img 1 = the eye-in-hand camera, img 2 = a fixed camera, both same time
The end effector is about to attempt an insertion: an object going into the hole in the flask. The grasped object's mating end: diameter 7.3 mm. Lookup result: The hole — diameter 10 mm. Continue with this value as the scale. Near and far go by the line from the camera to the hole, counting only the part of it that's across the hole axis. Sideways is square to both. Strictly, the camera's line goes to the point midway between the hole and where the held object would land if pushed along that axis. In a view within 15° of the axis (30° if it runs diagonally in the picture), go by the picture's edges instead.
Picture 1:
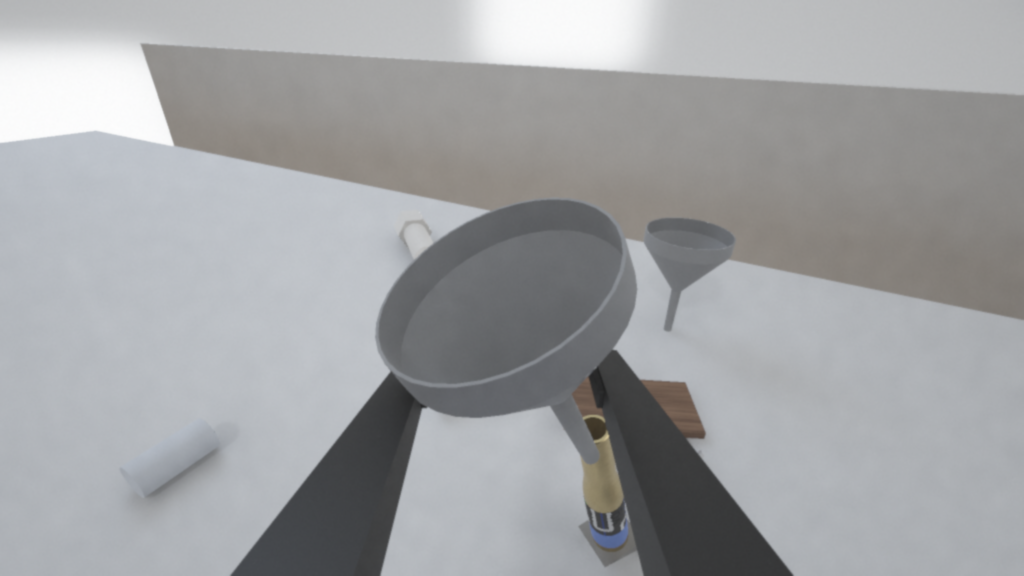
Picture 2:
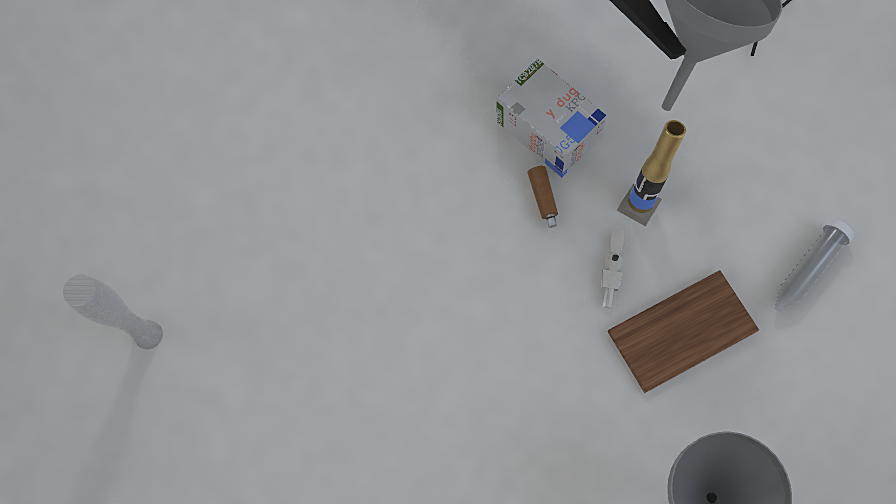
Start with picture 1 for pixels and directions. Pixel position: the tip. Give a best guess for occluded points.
(591, 455)
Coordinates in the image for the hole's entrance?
(592, 428)
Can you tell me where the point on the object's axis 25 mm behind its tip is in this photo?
(568, 414)
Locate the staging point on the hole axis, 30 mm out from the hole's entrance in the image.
(582, 370)
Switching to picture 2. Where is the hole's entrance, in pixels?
(675, 128)
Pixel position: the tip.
(666, 107)
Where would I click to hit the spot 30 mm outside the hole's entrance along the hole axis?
(691, 94)
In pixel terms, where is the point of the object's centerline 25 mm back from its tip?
(683, 74)
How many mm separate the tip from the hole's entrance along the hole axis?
3.3 mm
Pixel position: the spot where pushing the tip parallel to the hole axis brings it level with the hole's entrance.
(664, 111)
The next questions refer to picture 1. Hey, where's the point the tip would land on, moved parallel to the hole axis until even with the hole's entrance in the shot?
(592, 461)
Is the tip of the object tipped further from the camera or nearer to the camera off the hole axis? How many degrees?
4 deg further
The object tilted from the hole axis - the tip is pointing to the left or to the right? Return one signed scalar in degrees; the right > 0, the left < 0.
10
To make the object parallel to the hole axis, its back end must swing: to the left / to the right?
right
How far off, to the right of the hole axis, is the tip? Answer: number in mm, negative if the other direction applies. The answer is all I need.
-2.1
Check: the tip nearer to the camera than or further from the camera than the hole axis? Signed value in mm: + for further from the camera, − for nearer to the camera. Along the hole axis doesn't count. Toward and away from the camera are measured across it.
-12.9
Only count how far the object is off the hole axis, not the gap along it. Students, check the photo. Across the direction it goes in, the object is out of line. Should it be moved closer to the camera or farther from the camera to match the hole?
Farther
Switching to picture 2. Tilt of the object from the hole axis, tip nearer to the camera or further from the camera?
nearer
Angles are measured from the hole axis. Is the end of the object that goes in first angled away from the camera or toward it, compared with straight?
toward
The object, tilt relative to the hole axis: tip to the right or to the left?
left
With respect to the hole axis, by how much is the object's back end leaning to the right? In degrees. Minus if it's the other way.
2
